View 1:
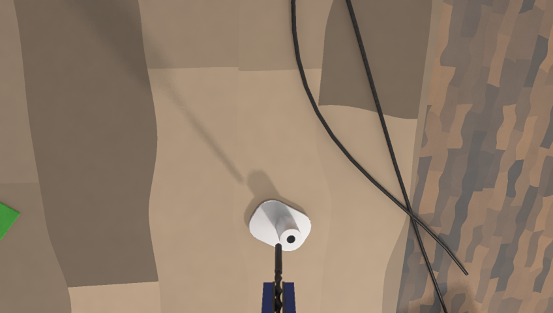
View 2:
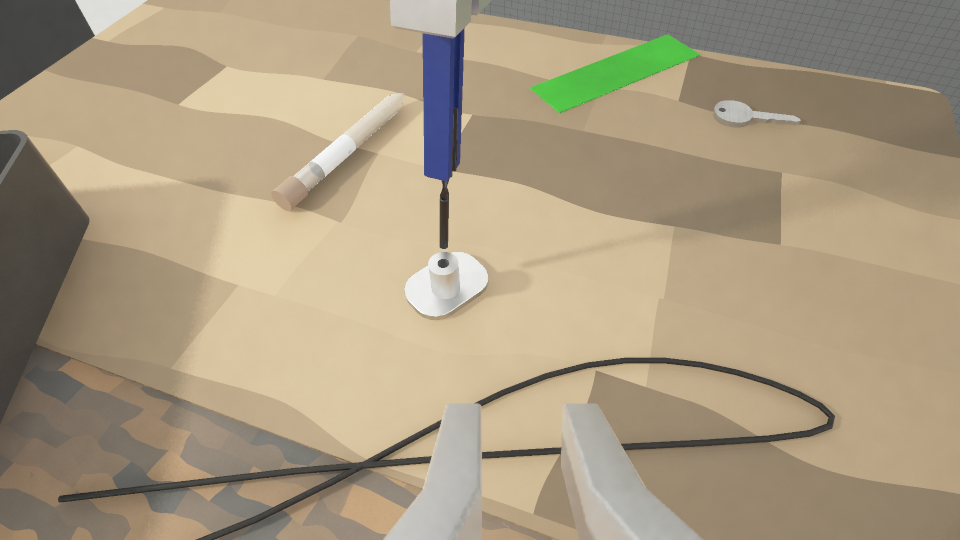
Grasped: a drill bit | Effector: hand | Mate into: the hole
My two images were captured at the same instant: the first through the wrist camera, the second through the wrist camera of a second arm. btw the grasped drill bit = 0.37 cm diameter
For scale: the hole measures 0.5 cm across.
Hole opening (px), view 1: (291, 239)
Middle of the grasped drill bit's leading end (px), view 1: (278, 245)
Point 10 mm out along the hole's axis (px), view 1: (294, 248)
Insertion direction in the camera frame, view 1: [-0.17, -0.28, 0.94]
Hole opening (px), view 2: (443, 263)
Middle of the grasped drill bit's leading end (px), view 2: (443, 246)
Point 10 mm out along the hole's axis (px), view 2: (441, 247)
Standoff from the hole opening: 2 mm
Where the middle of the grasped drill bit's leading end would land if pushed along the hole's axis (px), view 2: (443, 249)
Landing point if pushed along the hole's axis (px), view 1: (278, 244)

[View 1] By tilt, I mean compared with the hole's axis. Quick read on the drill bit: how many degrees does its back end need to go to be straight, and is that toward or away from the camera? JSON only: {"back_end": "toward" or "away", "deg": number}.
{"back_end": "away", "deg": 4}

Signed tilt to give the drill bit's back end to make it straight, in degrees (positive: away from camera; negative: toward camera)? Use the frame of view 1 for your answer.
+4°

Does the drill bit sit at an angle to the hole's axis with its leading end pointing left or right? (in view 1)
Right

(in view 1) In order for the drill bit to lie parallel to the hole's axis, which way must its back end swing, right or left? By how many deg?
9 deg right

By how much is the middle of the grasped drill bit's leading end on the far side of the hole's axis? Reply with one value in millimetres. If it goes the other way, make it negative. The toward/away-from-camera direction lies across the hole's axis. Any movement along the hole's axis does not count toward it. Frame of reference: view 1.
0

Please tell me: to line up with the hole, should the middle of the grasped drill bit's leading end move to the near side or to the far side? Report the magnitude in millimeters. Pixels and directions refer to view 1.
0 mm

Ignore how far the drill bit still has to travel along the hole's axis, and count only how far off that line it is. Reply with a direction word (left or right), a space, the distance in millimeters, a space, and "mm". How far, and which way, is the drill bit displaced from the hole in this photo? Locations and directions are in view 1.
left 8 mm

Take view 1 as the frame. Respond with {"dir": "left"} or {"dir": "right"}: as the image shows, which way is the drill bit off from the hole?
{"dir": "left"}
